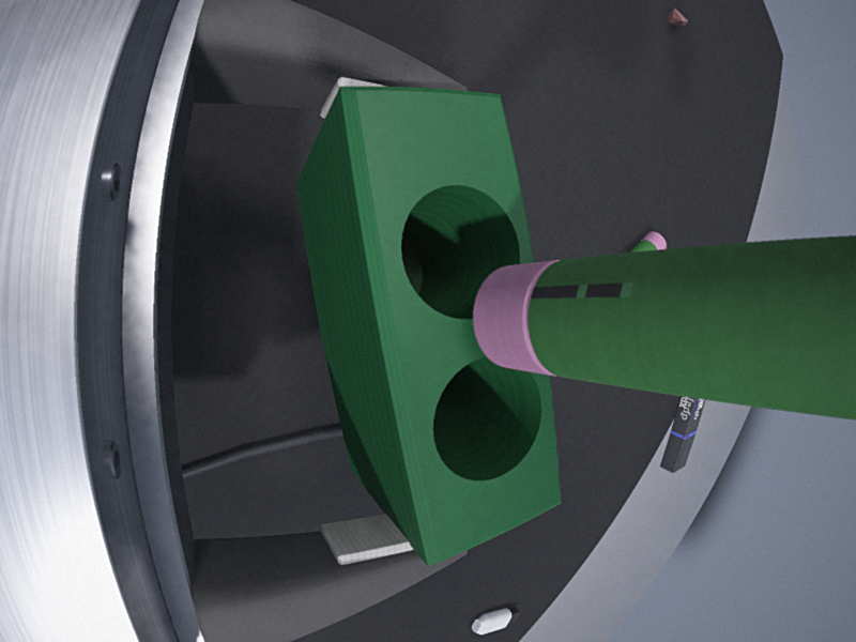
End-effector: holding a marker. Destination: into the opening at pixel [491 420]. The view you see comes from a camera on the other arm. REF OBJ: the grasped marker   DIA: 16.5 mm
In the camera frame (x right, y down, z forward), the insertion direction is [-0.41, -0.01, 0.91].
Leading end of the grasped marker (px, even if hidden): (510, 316)
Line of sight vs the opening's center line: 36°
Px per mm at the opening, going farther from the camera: 4.8
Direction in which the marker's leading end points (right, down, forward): [-0.50, -0.03, 0.87]
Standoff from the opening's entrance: 3 mm
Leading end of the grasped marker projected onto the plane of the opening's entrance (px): (501, 316)
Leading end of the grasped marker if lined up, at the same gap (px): (500, 423)

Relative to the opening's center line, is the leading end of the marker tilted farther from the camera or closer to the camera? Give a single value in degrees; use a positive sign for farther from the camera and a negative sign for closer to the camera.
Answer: -6

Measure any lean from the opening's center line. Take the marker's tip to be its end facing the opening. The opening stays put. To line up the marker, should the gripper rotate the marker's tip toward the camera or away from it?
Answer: Rotate the tip 6° away from the camera.
